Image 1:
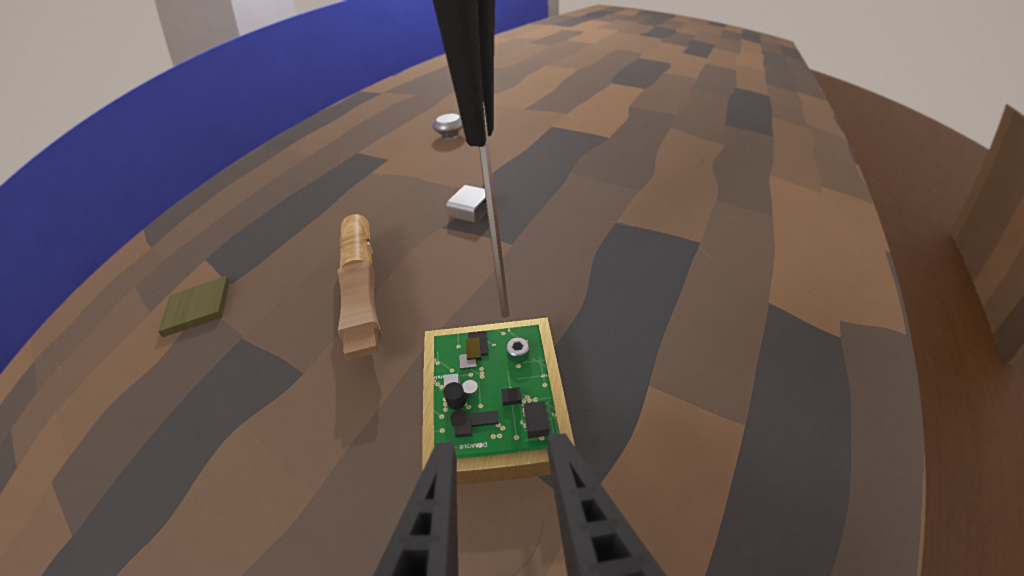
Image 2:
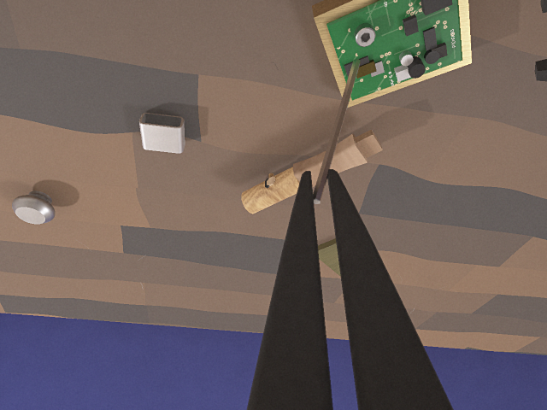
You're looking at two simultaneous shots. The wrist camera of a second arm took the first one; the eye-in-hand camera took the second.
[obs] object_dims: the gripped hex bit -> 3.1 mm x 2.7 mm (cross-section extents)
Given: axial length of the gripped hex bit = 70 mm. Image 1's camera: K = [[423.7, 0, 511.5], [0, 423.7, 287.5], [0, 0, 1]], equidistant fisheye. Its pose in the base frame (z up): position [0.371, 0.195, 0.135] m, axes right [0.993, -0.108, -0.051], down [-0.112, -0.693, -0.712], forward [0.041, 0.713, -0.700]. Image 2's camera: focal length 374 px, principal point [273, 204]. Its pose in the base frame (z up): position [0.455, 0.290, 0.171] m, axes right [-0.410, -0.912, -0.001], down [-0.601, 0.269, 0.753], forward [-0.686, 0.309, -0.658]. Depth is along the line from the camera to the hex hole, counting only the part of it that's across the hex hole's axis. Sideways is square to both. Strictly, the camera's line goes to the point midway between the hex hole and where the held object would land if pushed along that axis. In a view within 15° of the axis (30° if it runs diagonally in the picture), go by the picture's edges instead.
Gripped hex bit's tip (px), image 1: [505, 316]
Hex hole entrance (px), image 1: [517, 345]
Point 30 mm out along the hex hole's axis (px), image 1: [513, 282]
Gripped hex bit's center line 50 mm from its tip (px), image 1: [486, 167]
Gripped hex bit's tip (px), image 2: [356, 61]
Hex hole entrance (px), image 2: [365, 37]
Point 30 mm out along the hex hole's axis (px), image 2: [379, 76]
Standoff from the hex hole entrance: 9 mm
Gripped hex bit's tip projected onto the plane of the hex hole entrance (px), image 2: [353, 50]
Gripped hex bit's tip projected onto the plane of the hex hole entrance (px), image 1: [507, 333]
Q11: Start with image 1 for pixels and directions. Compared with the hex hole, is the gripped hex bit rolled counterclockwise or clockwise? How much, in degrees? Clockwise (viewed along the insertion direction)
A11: Can't tell exactly from this view: probably between 44 degrees clockwise and 15 degrees clockwise. A closer look or another angle would help.
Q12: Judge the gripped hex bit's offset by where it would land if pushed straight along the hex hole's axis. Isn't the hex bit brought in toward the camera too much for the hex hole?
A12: No
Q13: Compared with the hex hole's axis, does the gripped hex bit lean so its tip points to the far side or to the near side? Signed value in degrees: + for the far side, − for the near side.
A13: -19
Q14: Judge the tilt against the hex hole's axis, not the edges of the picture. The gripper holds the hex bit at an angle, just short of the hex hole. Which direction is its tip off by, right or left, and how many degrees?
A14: Right, 2 degrees
